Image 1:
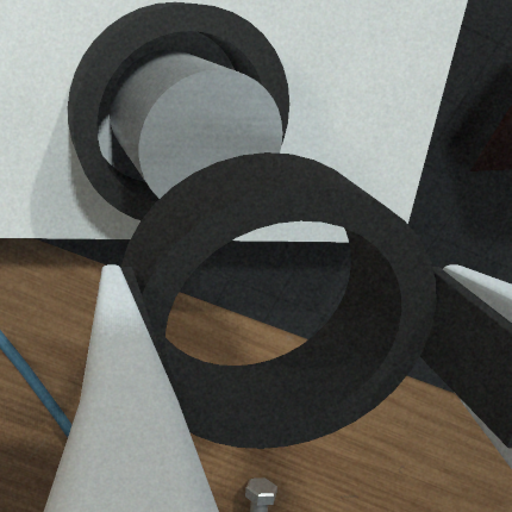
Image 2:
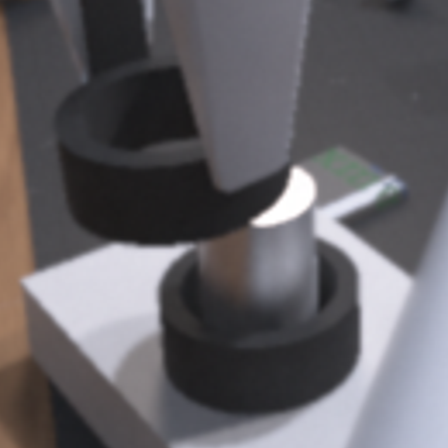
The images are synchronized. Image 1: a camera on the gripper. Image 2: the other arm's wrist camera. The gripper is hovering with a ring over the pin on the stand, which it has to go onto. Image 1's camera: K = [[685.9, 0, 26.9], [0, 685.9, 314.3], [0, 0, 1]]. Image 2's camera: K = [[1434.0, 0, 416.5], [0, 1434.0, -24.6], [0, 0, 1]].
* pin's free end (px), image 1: (210, 145)
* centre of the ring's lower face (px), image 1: (248, 280)
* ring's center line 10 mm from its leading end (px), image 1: (268, 311)
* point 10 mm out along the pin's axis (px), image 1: (228, 160)
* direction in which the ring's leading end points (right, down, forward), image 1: [0.00, -0.47, 0.88]
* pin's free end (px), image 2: (255, 192)
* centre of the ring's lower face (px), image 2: (180, 184)
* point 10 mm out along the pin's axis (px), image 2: (252, 144)
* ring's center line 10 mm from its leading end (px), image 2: (174, 134)
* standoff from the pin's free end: 10.7 mm
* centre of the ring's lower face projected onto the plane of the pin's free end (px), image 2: (184, 237)
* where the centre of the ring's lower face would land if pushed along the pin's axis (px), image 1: (227, 255)
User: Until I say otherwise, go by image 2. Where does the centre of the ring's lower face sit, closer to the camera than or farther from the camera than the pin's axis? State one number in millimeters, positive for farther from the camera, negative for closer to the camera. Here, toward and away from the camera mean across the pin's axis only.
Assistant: -13.2
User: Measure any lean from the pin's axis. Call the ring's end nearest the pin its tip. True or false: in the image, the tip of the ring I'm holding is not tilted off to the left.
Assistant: True
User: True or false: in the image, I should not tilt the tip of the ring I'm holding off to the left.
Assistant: False
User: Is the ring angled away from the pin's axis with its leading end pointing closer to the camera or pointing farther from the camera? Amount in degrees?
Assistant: 0°
